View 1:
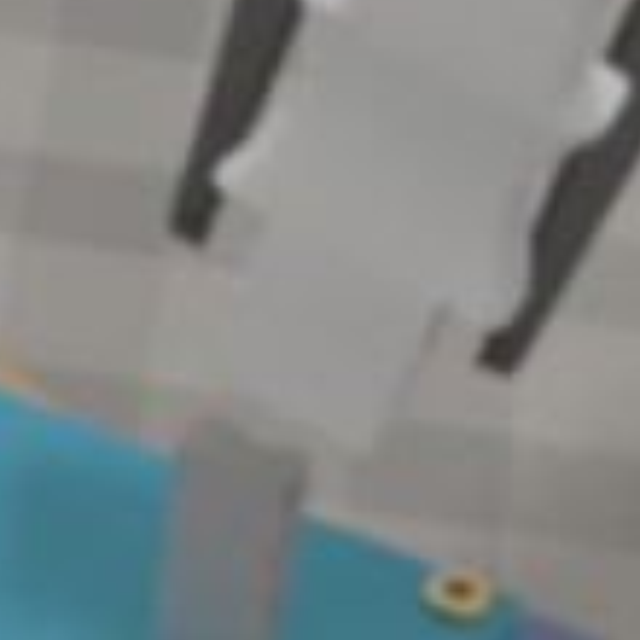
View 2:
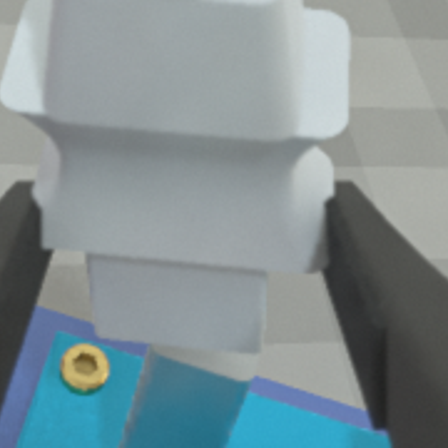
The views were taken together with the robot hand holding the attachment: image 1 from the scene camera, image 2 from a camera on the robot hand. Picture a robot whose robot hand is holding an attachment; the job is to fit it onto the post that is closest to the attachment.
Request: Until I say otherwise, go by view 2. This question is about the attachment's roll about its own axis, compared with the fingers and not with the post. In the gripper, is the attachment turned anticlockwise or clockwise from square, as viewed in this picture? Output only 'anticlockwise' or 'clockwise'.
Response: clockwise
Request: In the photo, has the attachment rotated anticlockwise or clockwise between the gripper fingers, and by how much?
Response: It has rotated 7° clockwise between the fingers.
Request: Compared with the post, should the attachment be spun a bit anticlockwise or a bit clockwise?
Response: clockwise
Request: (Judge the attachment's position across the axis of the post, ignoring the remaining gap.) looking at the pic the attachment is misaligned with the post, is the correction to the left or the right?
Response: to the right
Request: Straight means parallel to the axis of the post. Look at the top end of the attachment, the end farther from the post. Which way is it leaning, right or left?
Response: Left
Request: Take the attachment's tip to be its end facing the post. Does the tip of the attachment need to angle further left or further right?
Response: Further left
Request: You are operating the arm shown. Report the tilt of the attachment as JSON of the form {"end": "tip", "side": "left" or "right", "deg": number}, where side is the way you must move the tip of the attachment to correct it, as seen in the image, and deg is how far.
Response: {"end": "tip", "side": "left", "deg": 10}
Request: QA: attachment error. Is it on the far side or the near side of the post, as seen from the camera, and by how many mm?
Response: Near side, 1 mm
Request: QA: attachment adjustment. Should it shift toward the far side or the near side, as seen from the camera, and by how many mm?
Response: Far side, 1 mm
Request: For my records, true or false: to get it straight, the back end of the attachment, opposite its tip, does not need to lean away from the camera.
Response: False
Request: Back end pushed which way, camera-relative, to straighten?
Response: Away from the camera.
